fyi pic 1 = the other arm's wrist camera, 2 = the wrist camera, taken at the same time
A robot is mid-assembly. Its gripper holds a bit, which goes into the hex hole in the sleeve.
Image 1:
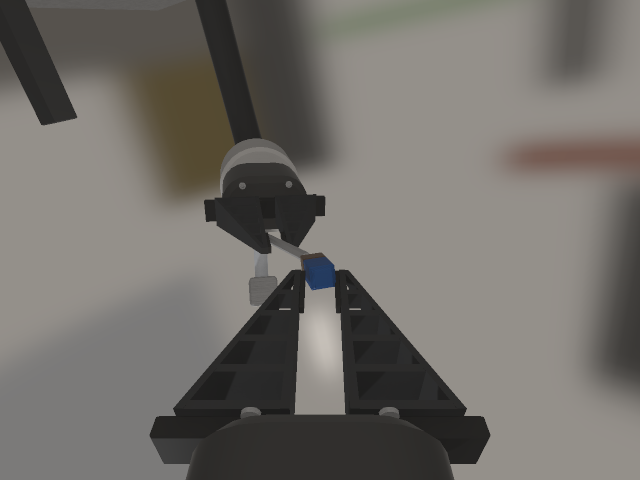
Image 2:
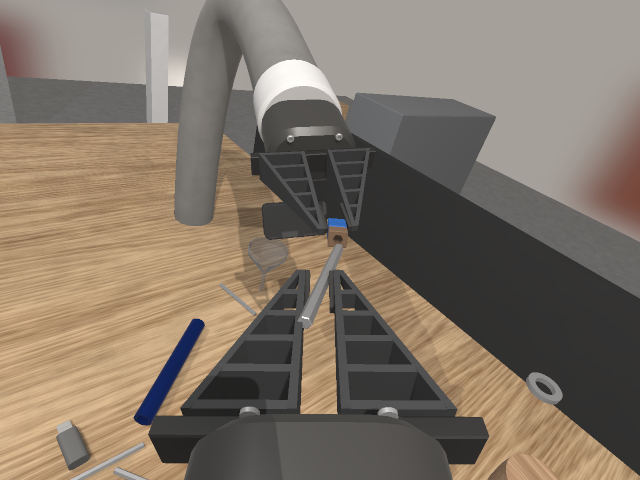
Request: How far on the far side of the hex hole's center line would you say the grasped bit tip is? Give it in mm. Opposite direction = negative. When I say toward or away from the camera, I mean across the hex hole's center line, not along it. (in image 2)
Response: 0.0

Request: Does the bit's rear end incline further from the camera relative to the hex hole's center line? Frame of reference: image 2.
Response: no

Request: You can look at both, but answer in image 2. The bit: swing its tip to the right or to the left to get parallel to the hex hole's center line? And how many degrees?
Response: left, 12°
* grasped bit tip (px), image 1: (307, 257)
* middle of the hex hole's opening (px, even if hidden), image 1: (312, 263)
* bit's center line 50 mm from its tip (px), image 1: (275, 241)
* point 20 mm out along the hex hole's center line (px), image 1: (304, 254)
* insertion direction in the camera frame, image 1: [0.21, 0.18, -0.96]
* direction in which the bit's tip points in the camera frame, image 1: [0.42, 0.16, -0.89]
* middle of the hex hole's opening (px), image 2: (337, 239)
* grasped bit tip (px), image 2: (338, 248)
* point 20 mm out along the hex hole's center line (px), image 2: (339, 253)
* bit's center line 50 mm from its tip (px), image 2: (318, 293)
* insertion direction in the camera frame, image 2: [-0.01, -0.36, 0.93]
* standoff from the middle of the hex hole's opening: 12.4 mm
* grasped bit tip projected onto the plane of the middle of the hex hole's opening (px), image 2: (337, 239)
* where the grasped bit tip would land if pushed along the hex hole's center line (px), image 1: (311, 263)

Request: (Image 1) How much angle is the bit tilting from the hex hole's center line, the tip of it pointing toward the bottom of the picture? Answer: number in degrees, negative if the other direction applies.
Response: -1

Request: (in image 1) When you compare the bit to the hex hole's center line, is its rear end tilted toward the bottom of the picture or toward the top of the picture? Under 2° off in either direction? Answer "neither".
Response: neither
